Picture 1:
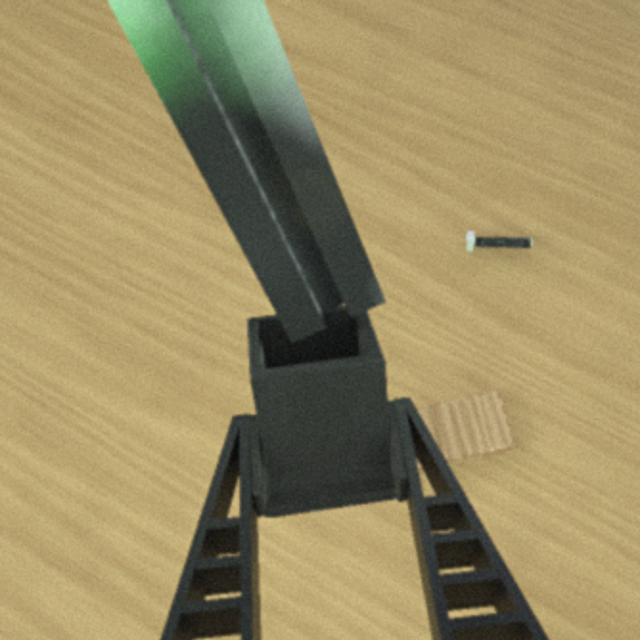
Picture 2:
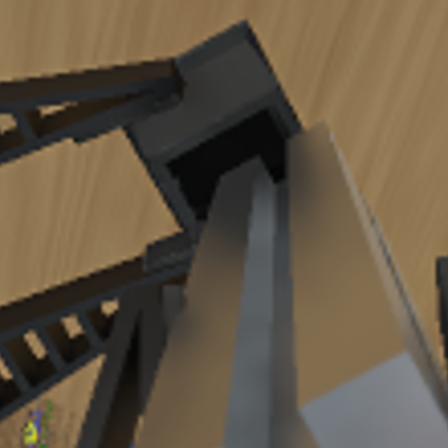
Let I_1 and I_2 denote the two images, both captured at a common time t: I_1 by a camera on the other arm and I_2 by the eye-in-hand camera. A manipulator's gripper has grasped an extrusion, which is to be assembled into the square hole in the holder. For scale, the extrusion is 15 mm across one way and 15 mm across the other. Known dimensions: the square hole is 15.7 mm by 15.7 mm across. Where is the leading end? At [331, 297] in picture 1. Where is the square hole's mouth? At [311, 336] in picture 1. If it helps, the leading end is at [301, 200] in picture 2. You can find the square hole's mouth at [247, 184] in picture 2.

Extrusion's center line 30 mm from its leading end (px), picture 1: [242, 107]
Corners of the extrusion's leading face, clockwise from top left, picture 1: [281, 293], [367, 255], [386, 302], [291, 343]
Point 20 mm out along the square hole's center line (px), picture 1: [295, 203]
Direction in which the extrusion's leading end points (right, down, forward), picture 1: [0.36, 0.66, 0.66]
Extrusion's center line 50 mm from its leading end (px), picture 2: [307, 266]
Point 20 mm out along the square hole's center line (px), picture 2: [282, 242]
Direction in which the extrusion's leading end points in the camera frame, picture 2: [-0.06, -0.25, 0.97]
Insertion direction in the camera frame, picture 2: [-0.27, -0.46, 0.85]
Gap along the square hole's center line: 0.36 cm
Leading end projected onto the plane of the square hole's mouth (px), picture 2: [294, 190]
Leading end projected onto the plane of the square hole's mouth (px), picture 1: [333, 318]
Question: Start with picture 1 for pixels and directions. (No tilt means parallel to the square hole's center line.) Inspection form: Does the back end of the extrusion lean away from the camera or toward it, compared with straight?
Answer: The back end leans 6° toward the camera.
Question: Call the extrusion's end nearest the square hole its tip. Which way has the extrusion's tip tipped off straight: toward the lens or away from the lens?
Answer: Away from the lens, by 6°.
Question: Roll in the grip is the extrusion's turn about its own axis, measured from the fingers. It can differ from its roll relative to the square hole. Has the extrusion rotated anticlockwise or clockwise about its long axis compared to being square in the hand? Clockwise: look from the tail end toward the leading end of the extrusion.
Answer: Anticlockwise
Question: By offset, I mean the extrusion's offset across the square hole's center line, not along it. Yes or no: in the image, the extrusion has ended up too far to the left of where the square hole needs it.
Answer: No
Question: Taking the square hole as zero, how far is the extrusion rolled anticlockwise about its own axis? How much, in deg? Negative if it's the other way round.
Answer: 1
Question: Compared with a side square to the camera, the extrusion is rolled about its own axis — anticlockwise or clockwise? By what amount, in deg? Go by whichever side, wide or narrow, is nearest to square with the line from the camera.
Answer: Clockwise, 4°
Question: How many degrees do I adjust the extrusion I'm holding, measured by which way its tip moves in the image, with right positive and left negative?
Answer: -17°
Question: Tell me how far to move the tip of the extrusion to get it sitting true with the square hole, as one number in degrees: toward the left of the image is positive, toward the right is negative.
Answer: 17°
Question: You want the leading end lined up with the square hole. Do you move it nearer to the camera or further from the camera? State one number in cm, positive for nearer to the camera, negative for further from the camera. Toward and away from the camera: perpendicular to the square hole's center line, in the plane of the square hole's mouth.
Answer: 0.51
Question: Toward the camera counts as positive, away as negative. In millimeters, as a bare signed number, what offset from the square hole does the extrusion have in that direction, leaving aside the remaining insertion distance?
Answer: -5.1
